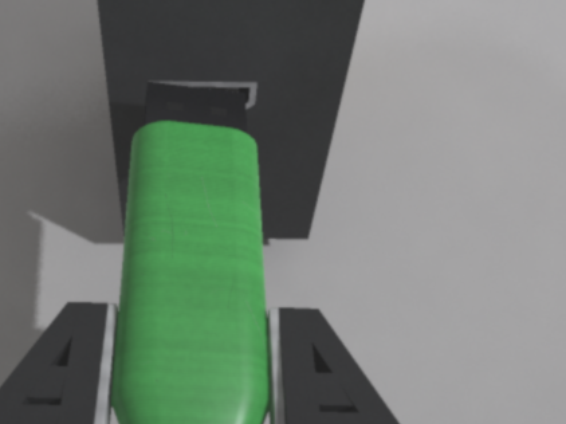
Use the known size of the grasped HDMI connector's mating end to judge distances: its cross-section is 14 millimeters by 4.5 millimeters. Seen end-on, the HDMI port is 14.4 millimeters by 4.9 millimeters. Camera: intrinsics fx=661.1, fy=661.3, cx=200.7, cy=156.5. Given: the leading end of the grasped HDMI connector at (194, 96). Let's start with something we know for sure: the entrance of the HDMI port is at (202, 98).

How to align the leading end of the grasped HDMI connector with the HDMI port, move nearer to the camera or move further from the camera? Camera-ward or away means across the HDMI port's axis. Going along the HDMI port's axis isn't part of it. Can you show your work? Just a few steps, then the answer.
Tip at (194, 96), HDMI port at (202, 98)
Gap along the axis ≈ 3.7 mm
Pushed straight in, it lands at (194, 79)
Its miss has a component of 19.1 px nearer to the camera
Scale that way ≈ 5.0 px/mm
Offset = 19.1 / 5.0 = 3.8 mm
Answer: further
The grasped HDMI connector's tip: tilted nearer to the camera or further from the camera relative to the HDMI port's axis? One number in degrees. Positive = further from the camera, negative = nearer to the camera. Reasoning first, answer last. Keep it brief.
If it were straight, the grasped HDMI connector would be seen about 42° from end-on
It's seen about 49° from end-on
Its rear end leans 49 - 42 = 7° further from the camera, so its tip points nearer to the camera
Answer: -7
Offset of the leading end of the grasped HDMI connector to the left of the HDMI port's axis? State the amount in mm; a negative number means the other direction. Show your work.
Tip at (194, 96), HDMI port at (202, 98)
Gap along the axis ≈ 3.7 mm
Pushed straight in, it lands at (194, 79)
Its miss has a component of 7.5 px to the left
Scale that way ≈ 6.63 px/mm
Offset = 7.5 / 6.63 = 1.1 mm
Answer: 1.1
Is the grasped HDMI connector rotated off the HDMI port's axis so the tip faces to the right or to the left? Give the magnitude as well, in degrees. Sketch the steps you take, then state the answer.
Tip at (194, 96)
30 mm back along its center line: (192, 288)
If it were straight, that would be at (193, 273)
The difference has a component of 0.8 px to the left
At about 8.61 px/mm, that's 0.8 / 8.61 = 0.1 mm
Its rear end leans asin(0.1 / 30) = 0° that way
Answer: 0°
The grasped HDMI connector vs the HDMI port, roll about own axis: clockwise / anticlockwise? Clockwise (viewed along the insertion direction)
clockwise
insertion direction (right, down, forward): [0.00, -0.73, 0.68]
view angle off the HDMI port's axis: 42°
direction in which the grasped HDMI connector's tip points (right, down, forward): [0.00, -0.81, 0.59]
